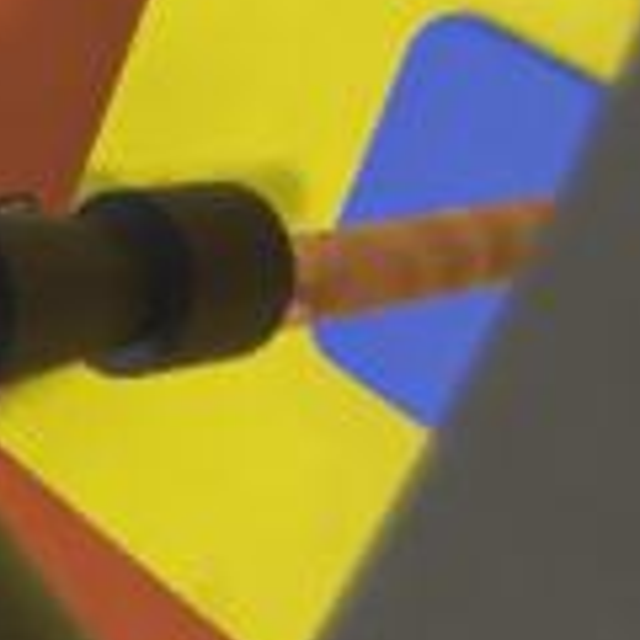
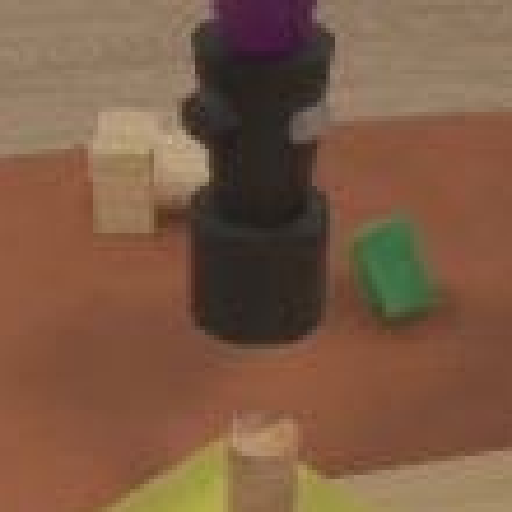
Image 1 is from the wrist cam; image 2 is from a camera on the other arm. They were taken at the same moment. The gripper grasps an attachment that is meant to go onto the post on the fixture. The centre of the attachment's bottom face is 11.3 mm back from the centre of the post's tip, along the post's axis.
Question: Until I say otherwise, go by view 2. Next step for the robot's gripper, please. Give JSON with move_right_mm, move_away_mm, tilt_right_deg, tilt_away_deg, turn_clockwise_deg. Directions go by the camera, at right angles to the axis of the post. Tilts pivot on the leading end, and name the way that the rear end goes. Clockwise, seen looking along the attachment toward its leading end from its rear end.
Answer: {"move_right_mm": 1.3, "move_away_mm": -4.3, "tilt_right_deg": 0, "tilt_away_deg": 0, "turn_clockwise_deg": 0}
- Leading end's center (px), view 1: [224, 270]
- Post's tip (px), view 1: [275, 284]
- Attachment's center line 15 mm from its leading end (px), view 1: [89, 288]
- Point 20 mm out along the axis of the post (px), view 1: [107, 310]
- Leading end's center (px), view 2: [257, 311]
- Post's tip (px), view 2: [264, 429]
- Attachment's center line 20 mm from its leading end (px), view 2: [261, 128]
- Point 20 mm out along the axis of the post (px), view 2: [272, 259]
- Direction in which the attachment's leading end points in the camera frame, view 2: [0.04, 0.73, 0.68]
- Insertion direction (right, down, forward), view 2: [0.04, 0.73, 0.68]
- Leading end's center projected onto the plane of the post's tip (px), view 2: [253, 403]
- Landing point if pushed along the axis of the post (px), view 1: [315, 256]
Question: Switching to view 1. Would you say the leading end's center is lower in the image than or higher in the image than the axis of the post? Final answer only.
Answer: Higher
